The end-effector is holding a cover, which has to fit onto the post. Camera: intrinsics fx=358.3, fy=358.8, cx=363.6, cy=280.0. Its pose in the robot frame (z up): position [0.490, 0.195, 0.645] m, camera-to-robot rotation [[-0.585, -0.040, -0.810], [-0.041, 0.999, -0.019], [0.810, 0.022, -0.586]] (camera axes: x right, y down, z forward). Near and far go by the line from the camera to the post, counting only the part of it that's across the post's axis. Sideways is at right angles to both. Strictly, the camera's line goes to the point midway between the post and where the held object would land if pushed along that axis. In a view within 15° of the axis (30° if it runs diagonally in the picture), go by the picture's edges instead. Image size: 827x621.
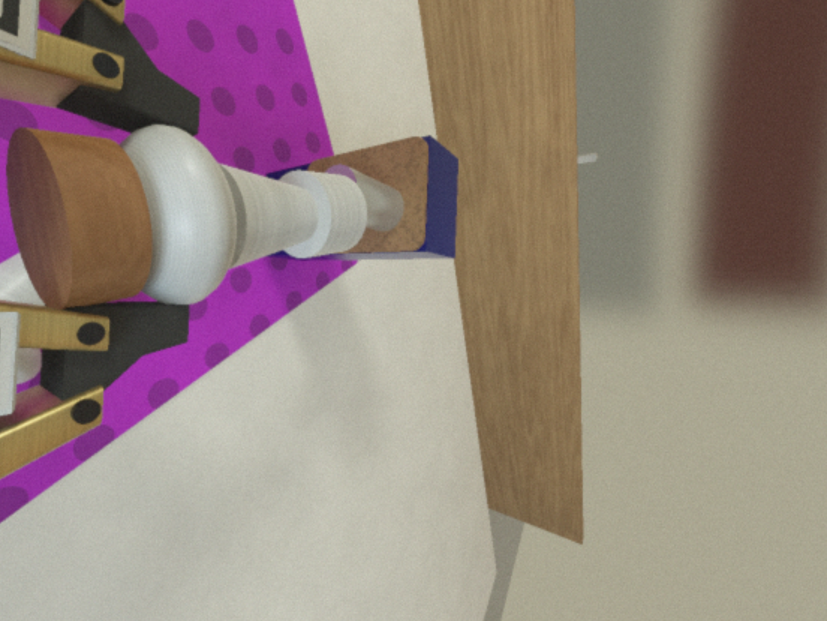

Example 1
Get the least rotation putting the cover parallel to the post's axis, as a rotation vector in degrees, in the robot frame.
[0, 1, -12]
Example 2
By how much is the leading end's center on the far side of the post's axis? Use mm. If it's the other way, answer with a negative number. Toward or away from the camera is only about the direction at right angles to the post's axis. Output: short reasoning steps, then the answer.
Leading end at [336, 214], post at [335, 191]
Gap along the axis ≈ 10.6 mm
Pushed straight on, it lands at [352, 218]
Its miss has a component of 24.4 px closer to the camera
Scale that way ≈ 1.75 px/mm
Offset = 24.4 / 1.75 = 13.9 mm
Final answer: -13.9
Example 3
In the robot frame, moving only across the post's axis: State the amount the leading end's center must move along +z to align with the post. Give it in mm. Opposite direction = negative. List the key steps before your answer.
Move down in the image ≈ -8.8 mm, along [0.00, 0.94, -0.34]
Move farther from the camera ≈ 14.0 mm, along [0.00, -0.34, -0.94]
z: -8.8 × -0.34 + 14.0 × -0.94 = -10.2 mm
Final answer: -10.2
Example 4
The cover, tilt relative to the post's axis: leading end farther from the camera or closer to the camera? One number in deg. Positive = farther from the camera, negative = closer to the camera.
5
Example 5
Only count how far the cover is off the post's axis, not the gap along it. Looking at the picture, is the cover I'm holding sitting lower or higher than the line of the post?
lower
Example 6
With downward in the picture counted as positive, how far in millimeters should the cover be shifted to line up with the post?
-8.8 mm
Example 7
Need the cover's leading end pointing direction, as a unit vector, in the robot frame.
[-0.98, -0.21, -0.01]
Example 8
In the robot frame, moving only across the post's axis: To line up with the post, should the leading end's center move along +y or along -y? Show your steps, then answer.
Move down in the image ≈ -8.8 mm, along [0.00, 0.94, -0.34]
Move farther from the camera ≈ 14.0 mm, along [0.00, -0.34, -0.94]
y: -8.8 × 0.94 + 14.0 × -0.34 = -13.0 mm
Final answer: -y
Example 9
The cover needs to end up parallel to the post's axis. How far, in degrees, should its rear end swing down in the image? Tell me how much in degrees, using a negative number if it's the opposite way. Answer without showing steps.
-11
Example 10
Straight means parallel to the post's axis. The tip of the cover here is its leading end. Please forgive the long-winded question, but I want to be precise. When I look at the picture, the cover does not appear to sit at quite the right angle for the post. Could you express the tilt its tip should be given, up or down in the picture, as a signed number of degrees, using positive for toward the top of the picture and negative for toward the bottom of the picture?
-11°
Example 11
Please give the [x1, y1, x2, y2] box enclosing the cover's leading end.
[308, 174, 367, 251]
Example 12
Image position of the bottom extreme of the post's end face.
[327, 216]
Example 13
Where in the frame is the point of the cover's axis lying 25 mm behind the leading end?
[290, 215]
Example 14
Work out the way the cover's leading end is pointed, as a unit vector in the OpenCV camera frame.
[0.57, -0.17, 0.80]
